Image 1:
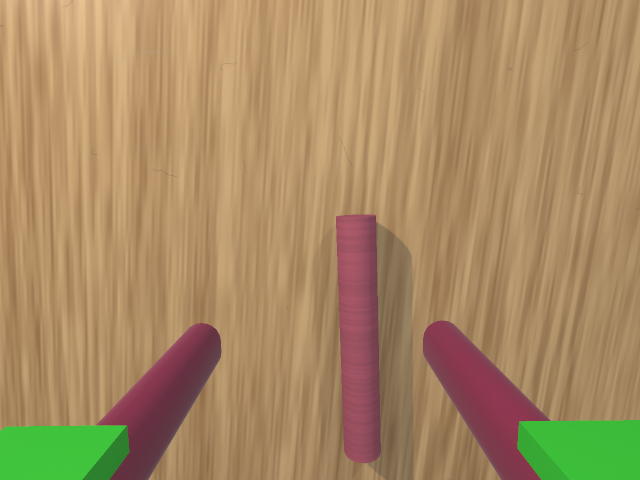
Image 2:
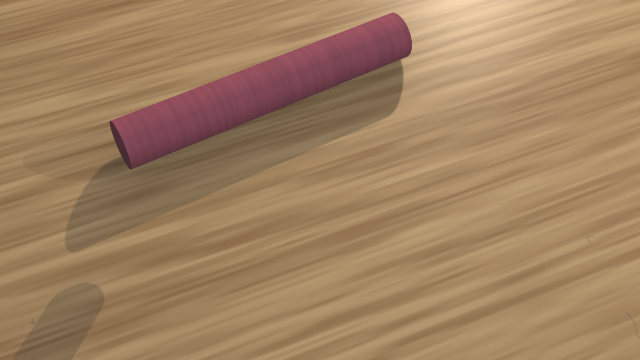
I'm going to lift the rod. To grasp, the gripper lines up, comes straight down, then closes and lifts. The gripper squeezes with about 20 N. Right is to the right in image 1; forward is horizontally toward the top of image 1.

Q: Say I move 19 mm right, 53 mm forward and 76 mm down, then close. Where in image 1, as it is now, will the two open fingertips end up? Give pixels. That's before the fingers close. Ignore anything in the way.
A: (288, 196) and (422, 194)

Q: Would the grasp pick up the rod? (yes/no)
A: no

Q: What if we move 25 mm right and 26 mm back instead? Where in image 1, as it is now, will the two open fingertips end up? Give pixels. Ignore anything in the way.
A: (290, 411) and (487, 409)

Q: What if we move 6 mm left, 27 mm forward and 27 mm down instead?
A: (223, 259) and (394, 257)
